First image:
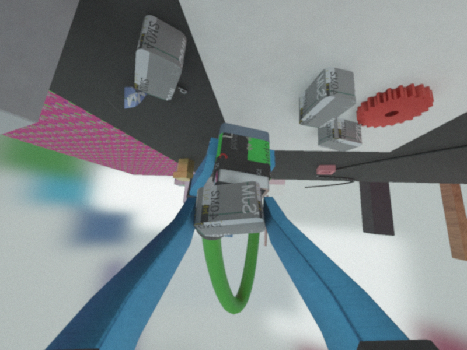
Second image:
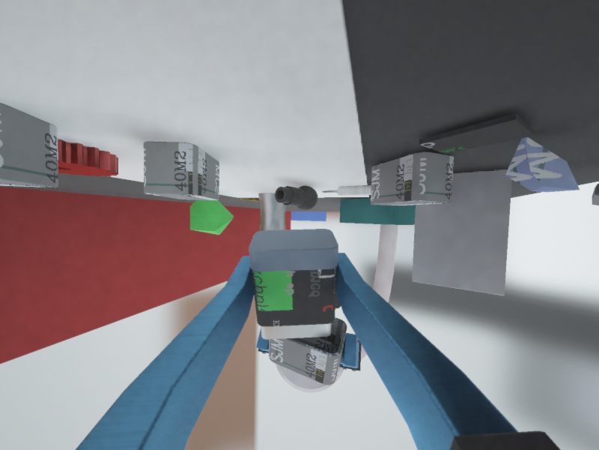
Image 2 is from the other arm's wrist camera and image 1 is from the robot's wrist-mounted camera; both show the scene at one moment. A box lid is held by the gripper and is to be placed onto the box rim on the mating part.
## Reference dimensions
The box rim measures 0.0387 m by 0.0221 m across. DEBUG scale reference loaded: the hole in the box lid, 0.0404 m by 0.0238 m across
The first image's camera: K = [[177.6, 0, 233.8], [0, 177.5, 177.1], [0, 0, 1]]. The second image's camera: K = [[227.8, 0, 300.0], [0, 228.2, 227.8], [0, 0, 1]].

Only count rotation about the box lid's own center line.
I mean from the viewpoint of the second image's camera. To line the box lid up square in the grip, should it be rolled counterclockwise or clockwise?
Counterclockwise
